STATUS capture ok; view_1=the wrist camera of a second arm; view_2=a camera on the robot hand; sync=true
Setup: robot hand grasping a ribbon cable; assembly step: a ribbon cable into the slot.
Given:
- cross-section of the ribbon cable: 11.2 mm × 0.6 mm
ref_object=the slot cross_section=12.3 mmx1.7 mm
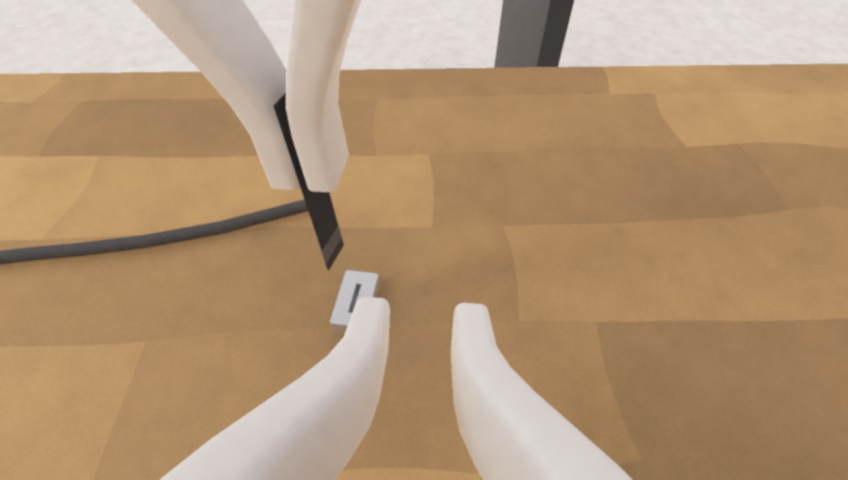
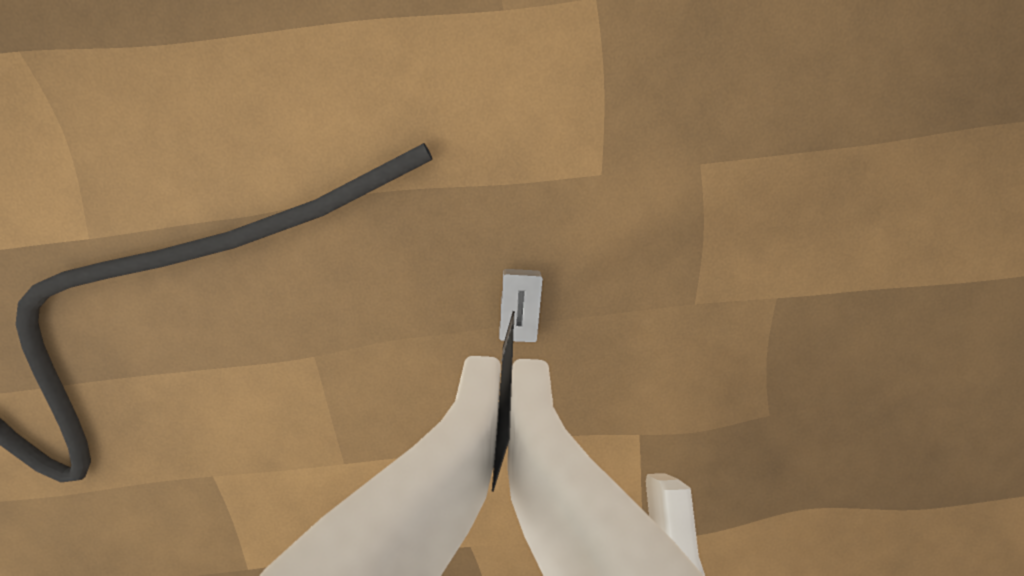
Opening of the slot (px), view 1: (354, 297)
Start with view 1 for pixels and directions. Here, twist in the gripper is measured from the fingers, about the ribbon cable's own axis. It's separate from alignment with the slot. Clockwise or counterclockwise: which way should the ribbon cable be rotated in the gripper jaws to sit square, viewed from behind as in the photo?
Counterclockwise
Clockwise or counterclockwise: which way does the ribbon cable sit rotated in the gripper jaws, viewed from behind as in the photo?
Clockwise
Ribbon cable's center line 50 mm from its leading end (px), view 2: (502, 431)
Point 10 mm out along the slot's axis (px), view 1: (351, 281)
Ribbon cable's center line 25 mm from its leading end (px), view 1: (319, 202)
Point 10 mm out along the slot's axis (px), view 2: (522, 320)
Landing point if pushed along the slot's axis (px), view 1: (344, 292)
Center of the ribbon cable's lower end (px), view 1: (335, 257)
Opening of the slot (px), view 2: (520, 309)
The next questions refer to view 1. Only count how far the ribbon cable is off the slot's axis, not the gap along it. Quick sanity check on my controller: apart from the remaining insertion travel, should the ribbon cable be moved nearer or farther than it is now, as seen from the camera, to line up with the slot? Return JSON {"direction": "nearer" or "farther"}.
{"direction": "nearer"}
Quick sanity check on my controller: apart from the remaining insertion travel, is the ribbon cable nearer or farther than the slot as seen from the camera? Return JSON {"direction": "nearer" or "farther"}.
{"direction": "farther"}
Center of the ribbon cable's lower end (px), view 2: (508, 328)
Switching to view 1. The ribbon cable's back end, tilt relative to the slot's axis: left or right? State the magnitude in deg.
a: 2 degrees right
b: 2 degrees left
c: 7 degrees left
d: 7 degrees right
b
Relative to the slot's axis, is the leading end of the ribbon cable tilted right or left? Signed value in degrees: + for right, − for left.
2
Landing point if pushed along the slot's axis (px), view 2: (507, 303)
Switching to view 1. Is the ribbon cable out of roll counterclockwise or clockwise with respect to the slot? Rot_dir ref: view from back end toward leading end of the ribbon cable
Clockwise
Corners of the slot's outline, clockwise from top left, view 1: (356, 283), (361, 283), (353, 312), (348, 311)
